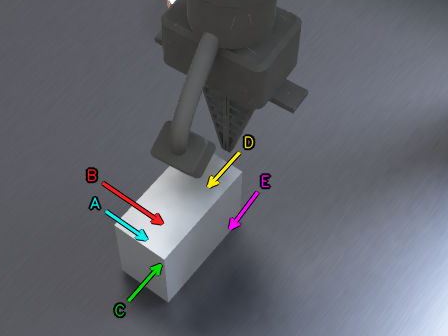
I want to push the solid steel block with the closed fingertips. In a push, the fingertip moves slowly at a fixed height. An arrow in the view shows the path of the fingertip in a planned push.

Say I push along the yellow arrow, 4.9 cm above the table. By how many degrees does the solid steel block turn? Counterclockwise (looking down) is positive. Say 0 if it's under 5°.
0
